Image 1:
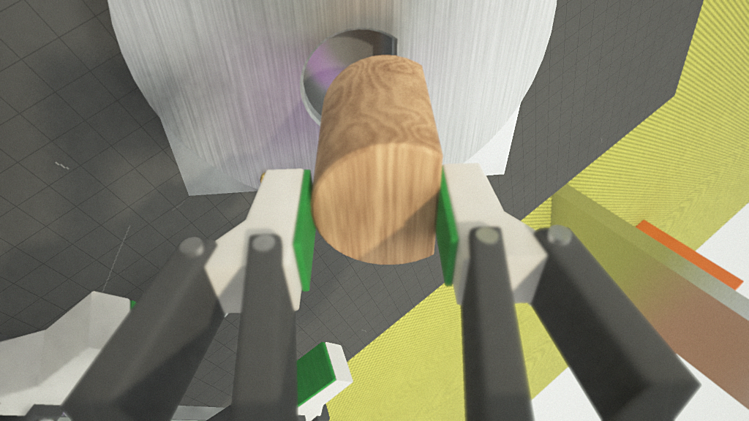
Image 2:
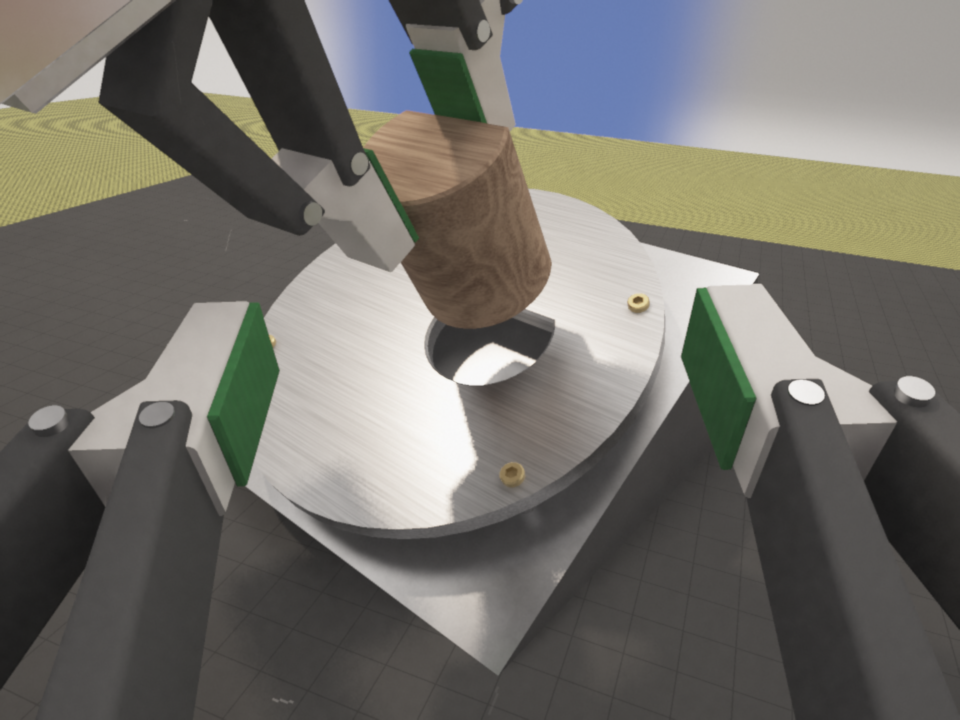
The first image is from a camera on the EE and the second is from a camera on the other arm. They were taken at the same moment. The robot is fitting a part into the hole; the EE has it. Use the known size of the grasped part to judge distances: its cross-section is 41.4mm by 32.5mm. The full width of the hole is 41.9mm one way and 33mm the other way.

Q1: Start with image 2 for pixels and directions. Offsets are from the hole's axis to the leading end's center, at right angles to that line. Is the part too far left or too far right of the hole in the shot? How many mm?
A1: Right, 5.2 mm
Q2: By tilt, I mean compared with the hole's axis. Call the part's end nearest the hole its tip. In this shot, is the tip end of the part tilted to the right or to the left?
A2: It's tilted to the right.
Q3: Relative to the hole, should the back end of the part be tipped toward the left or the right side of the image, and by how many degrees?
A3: Toward the right side, 3 degrees
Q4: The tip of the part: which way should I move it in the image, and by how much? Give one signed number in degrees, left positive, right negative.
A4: 3°
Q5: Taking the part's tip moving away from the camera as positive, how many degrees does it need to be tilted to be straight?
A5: -3°
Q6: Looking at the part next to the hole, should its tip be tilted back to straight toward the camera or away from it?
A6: Its tip should be tilted back toward the camera.
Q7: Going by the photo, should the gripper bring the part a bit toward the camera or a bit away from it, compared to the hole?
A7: A bit toward the camera, 3.9 mm.
